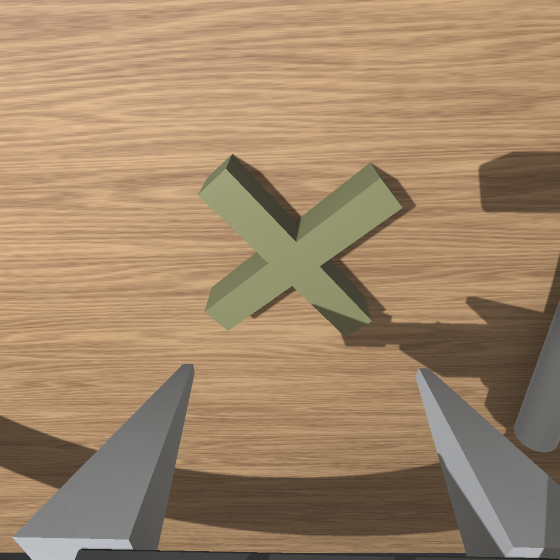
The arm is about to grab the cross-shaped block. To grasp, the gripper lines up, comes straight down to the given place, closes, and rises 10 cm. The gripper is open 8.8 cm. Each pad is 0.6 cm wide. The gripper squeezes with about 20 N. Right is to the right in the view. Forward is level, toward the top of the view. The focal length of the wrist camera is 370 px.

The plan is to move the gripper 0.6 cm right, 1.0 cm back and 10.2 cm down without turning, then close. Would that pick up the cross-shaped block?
Yes.

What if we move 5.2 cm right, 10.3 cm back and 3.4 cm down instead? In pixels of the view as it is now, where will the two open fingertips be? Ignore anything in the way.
[308, 443] and [449, 446]

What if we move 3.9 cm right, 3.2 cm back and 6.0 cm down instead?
[290, 329] and [442, 332]

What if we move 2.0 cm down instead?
[203, 333] and [403, 337]

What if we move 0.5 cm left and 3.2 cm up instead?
[156, 443] and [429, 448]
